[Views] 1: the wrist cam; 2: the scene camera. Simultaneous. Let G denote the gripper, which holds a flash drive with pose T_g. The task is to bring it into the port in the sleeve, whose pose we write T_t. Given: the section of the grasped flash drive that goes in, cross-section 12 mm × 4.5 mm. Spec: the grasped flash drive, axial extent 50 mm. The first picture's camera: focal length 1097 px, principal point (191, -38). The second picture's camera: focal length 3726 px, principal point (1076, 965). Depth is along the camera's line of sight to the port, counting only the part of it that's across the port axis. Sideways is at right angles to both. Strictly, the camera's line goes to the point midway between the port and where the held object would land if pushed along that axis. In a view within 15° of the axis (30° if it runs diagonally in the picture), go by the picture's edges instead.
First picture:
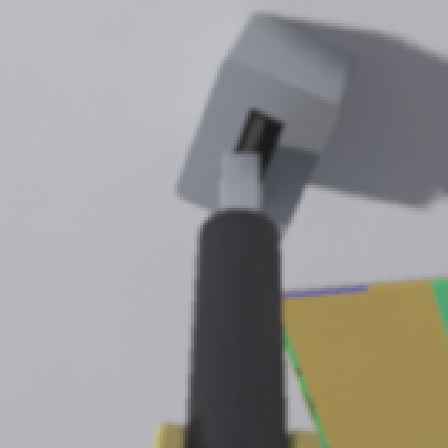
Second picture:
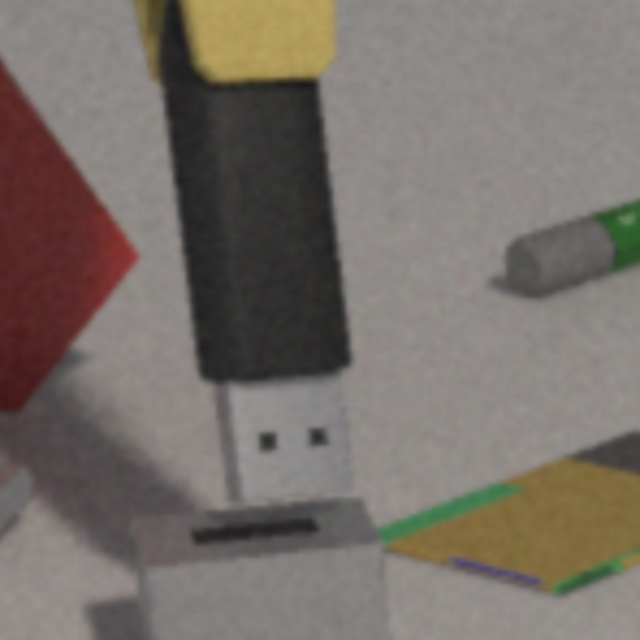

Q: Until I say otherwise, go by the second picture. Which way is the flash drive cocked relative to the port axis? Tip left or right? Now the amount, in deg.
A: Right, 1 degree
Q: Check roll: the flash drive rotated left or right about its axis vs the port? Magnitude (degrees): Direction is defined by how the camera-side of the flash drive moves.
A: Right, 15 degrees
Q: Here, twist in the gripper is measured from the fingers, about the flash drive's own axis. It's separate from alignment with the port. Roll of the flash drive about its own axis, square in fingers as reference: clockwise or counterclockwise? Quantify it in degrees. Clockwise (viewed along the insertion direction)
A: 0 degrees
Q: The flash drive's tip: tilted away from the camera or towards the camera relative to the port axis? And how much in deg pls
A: Towards, 16 degrees
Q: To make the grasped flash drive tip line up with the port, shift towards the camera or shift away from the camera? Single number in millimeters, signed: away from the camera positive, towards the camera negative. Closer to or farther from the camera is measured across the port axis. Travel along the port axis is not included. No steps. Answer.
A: -0.6
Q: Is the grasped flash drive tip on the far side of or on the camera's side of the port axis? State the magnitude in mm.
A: Far side, 0.6 mm
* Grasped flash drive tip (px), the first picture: (239, 190)
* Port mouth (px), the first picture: (253, 152)
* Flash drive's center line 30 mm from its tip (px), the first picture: (236, 375)
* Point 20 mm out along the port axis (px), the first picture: (208, 244)
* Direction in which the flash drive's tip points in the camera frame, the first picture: [0.05, -0.46, 0.89]
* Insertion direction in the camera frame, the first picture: [0.30, -0.37, 0.88]
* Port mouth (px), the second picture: (254, 531)
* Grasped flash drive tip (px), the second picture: (291, 496)
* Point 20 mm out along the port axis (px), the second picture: (234, 336)
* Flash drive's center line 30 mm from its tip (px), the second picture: (254, 192)
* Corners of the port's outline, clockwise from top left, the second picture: (189, 530), (313, 517), (320, 532), (194, 545)
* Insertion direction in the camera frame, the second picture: [0.00, 0.90, 0.43]
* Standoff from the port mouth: 3.1 mm
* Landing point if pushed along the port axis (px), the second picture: (294, 526)
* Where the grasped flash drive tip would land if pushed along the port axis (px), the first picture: (245, 176)
